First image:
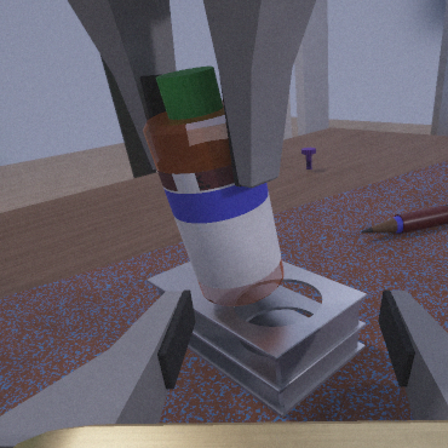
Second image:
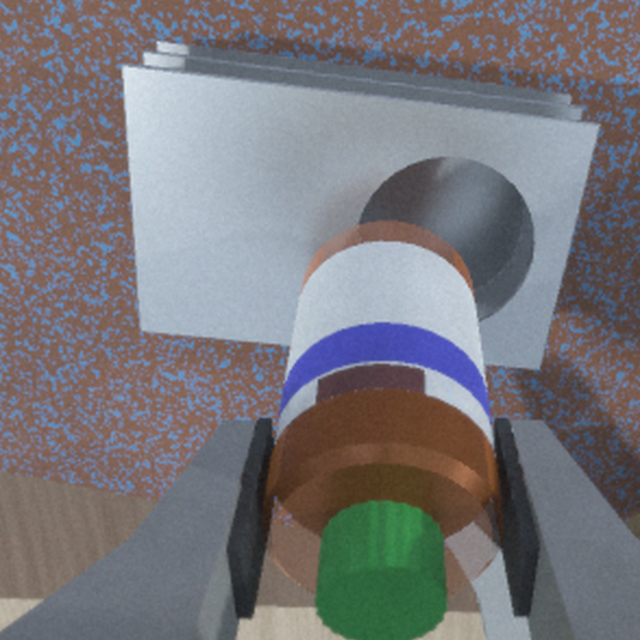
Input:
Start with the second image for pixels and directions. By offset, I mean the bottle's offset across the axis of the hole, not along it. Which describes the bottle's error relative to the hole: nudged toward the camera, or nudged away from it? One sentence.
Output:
It's nudged away from the camera.

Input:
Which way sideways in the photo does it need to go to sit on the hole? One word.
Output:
right

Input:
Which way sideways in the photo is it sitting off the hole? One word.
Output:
left

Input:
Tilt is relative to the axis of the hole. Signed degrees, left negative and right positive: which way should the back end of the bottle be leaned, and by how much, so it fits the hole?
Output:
+2°

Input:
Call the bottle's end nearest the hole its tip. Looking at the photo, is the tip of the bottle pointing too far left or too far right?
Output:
It's pointing too far right.

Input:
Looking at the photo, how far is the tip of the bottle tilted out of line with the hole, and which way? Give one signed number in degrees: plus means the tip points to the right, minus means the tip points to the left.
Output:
2°

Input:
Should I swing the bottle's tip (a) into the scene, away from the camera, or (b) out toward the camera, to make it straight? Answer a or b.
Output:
a
